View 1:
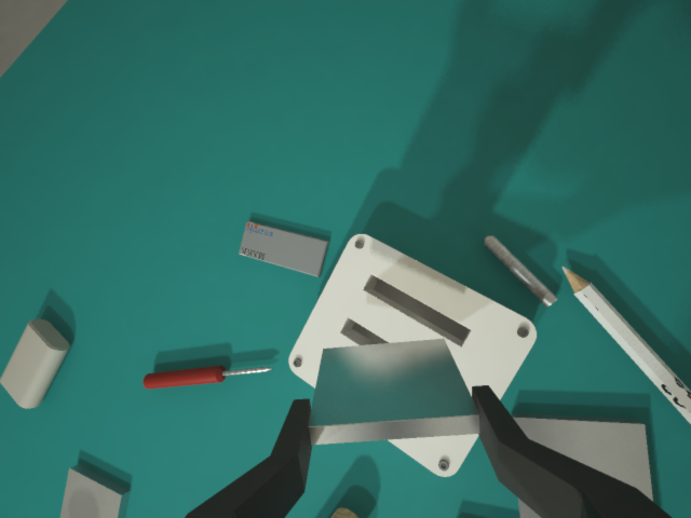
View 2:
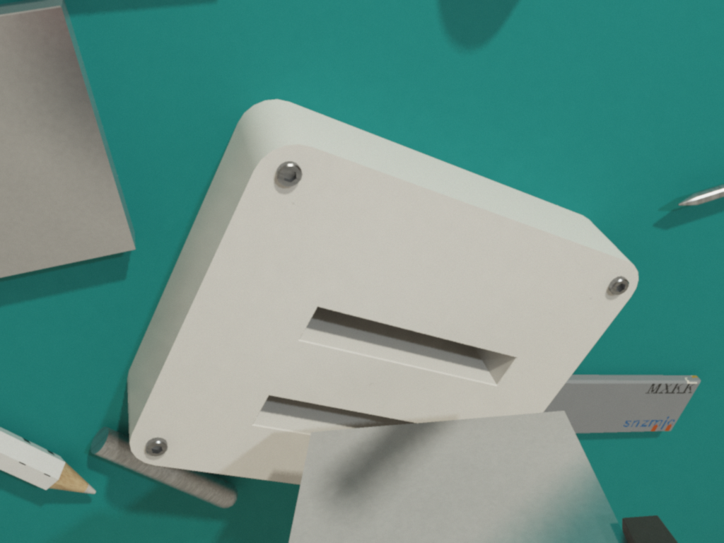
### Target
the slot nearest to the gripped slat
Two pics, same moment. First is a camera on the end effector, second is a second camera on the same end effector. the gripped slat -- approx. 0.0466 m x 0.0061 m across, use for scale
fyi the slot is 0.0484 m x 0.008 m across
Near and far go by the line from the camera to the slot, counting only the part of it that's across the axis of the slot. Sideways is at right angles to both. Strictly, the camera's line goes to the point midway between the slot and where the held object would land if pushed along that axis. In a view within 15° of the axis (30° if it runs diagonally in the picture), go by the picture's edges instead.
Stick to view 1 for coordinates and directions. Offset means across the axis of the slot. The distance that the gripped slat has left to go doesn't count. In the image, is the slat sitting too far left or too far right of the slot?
Right

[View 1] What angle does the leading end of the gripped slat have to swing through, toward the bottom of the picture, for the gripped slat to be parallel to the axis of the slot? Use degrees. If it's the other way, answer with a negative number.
19

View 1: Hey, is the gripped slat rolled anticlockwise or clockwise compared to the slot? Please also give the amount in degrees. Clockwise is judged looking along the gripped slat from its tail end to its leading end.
Anticlockwise, 32 degrees

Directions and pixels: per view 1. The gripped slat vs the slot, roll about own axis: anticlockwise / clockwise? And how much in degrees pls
Anticlockwise, 32 degrees

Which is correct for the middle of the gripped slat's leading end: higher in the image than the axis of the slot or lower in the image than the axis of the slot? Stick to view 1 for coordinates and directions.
Higher
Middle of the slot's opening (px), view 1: (389, 353)
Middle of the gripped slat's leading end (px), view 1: (383, 350)
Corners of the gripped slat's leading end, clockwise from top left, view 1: (323, 348), (443, 338), (444, 352), (325, 362)
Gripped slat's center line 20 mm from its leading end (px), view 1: (387, 379)
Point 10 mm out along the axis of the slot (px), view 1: (384, 357)
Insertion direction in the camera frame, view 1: [0.33, 0.05, 0.94]
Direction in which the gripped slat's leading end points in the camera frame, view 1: [0.03, -0.28, 0.96]
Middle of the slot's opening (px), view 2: (414, 349)
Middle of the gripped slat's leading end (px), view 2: (437, 435)
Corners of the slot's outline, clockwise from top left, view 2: (317, 307), (516, 358), (497, 385), (299, 340)
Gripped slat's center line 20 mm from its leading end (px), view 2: (445, 496)
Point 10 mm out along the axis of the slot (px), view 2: (431, 382)
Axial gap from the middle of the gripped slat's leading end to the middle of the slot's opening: 19.2 mm
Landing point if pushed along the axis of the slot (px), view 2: (405, 367)
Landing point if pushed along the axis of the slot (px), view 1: (393, 343)
